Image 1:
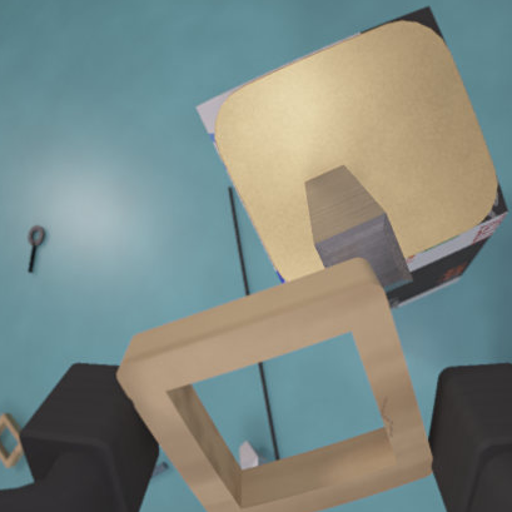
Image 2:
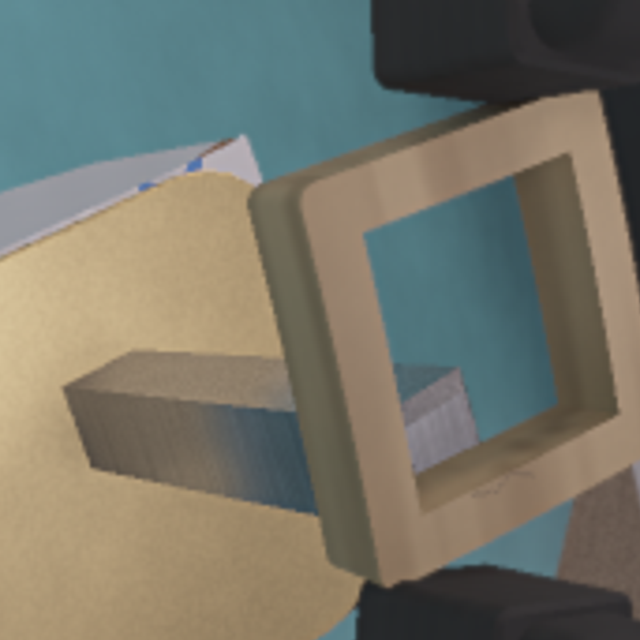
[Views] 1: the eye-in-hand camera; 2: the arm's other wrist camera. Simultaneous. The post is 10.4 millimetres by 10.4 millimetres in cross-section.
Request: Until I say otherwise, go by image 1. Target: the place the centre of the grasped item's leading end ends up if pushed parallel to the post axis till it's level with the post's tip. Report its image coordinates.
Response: [287, 348]

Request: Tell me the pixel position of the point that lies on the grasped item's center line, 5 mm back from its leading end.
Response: [288, 422]

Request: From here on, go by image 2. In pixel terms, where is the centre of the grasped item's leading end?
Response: [441, 322]

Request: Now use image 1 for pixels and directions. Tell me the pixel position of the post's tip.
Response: [366, 266]

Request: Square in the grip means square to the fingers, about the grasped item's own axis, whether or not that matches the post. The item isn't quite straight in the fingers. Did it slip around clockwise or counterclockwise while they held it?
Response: It slipped around counterclockwise, 20 degrees.

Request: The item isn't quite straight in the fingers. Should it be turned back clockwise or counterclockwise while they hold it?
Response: It should be turned back clockwise, 20 degrees.

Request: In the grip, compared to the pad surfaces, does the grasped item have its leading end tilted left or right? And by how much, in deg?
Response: 3 degrees left

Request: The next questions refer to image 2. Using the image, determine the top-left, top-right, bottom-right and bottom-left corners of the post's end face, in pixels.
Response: [402, 430], [464, 390], [486, 472], [426, 512]

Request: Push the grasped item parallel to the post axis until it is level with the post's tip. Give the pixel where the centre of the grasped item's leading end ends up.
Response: [340, 321]

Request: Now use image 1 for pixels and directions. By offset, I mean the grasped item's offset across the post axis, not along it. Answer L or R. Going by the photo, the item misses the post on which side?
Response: L

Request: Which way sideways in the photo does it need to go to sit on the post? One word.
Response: right

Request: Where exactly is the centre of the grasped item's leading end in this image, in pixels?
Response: [286, 395]

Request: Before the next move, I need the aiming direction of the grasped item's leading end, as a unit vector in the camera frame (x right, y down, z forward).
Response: [-0.06, -0.34, 0.94]

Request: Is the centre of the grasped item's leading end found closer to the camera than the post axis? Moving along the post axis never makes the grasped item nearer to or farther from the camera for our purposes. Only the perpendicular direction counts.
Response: No

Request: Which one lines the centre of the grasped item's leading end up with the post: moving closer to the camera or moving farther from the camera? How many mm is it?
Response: 10.1 mm closer

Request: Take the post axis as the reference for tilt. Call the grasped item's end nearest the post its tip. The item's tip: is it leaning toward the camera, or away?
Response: toward

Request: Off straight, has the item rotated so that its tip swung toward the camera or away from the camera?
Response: Toward the camera

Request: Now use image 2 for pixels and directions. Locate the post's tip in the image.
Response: [445, 451]

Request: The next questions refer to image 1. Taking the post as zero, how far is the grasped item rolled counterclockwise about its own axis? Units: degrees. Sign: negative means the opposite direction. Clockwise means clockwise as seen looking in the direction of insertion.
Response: -5

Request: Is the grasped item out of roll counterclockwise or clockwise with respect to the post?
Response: Clockwise

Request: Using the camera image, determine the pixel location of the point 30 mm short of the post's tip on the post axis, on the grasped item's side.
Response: [420, 389]

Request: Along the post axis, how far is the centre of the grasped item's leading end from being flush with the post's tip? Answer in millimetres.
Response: 12.0 mm

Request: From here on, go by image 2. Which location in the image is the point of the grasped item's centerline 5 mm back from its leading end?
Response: [484, 327]

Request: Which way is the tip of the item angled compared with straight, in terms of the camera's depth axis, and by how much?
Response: Away from the camera, 4°

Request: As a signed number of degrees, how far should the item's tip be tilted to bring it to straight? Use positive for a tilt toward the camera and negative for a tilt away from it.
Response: +4°
